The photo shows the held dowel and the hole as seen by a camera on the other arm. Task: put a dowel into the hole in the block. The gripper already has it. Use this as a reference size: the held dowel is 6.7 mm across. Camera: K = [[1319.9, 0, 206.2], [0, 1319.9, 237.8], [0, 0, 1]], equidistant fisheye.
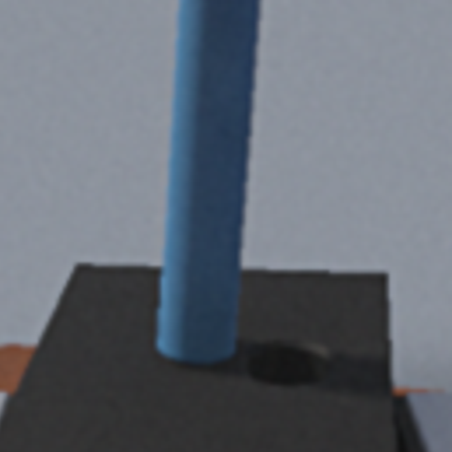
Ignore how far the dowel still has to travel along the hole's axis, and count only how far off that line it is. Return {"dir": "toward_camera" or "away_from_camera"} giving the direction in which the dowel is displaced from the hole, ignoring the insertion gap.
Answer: {"dir": "away_from_camera"}

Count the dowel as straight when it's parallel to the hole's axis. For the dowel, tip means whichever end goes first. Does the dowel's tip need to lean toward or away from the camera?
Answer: It needs to lean away from the camera.

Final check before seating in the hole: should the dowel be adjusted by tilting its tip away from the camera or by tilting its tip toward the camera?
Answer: It should be adjusted by tilting its tip 4.0° away from the camera.

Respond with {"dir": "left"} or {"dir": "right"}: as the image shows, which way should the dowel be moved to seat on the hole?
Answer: {"dir": "right"}

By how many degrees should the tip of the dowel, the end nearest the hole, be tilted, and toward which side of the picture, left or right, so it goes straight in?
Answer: 4.5° to the right
